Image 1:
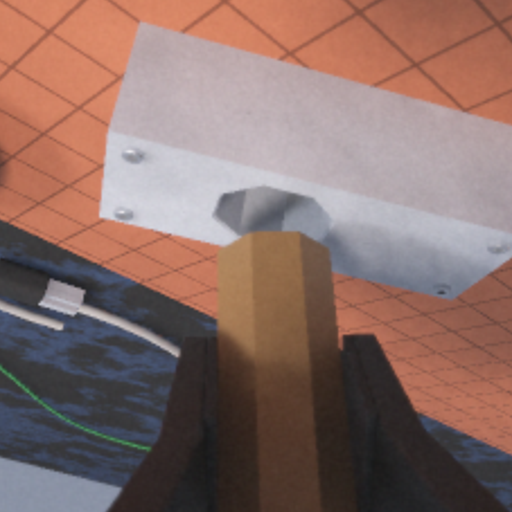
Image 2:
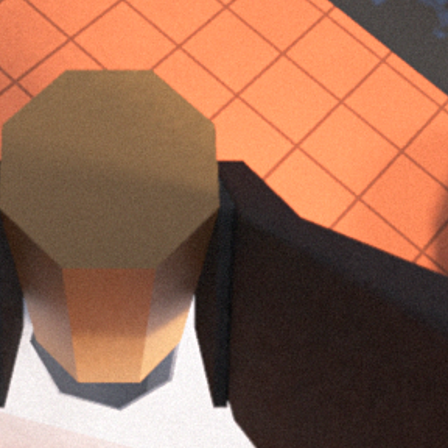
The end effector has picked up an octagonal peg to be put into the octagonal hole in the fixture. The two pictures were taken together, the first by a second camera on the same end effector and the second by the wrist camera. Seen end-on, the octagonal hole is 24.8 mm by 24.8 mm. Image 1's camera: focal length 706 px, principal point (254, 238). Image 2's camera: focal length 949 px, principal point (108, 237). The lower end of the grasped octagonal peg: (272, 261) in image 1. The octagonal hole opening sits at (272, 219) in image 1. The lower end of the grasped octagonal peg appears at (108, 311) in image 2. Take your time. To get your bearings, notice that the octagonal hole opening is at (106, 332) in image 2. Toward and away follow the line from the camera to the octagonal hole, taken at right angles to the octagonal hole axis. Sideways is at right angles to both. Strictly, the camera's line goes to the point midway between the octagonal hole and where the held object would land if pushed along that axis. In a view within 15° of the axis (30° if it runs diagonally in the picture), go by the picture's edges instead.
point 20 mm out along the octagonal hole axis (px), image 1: (260, 302)
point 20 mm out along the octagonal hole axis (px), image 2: (127, 287)
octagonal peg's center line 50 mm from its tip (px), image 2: (108, 188)
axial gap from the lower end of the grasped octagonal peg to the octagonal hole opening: 10 mm
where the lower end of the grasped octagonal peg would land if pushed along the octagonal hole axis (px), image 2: (98, 332)
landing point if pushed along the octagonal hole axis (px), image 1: (278, 220)
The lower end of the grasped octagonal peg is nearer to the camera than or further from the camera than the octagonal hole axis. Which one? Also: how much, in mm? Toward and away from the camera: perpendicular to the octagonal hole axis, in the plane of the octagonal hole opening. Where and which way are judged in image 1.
0 mm
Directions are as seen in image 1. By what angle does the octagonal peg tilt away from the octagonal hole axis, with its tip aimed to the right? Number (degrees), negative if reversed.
-10
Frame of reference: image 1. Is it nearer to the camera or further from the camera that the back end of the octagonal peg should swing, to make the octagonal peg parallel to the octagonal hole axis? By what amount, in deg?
further, 6°
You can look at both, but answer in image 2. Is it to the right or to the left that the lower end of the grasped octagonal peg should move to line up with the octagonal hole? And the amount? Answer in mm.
right, 1 mm
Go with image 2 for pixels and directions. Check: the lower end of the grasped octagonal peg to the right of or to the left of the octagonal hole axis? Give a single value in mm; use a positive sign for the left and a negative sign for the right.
1
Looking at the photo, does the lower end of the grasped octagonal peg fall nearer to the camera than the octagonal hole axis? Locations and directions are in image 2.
yes
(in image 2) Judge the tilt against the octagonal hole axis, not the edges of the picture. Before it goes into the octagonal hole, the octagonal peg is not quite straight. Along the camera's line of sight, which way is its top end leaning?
Toward the camera
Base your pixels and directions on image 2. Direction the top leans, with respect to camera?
Toward the camera.
